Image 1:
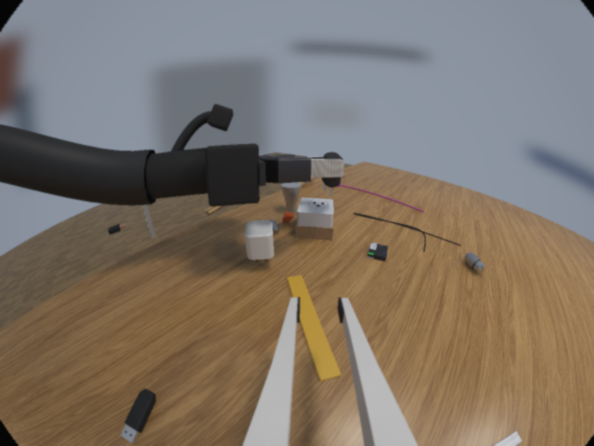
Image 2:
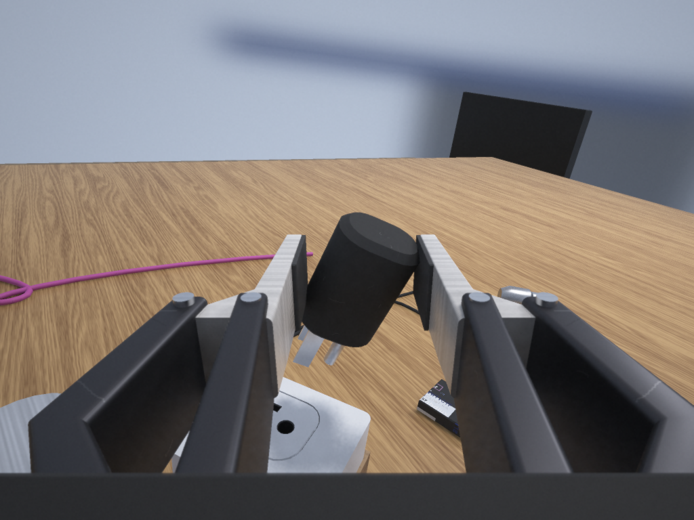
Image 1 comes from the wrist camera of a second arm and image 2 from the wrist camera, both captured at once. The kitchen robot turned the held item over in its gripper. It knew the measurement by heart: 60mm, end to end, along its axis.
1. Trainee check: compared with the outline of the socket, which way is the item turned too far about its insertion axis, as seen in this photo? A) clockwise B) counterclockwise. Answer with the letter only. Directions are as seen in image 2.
B
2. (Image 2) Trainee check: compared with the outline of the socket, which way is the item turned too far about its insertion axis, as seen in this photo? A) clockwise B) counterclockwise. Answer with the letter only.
B
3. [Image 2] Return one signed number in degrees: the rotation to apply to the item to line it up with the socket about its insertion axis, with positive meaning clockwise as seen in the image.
24
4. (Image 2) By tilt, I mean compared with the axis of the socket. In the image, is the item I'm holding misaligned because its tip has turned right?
No
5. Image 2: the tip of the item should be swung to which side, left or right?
right
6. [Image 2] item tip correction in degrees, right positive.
17
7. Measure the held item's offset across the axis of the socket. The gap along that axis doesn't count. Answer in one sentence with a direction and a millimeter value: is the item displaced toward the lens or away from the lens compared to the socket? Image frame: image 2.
It is displaced 10.5 mm away from the lens.
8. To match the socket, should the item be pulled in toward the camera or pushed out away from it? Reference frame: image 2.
Pulled in
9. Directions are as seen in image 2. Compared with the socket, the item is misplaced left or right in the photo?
Right
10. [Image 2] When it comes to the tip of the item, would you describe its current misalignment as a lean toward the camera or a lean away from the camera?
Away
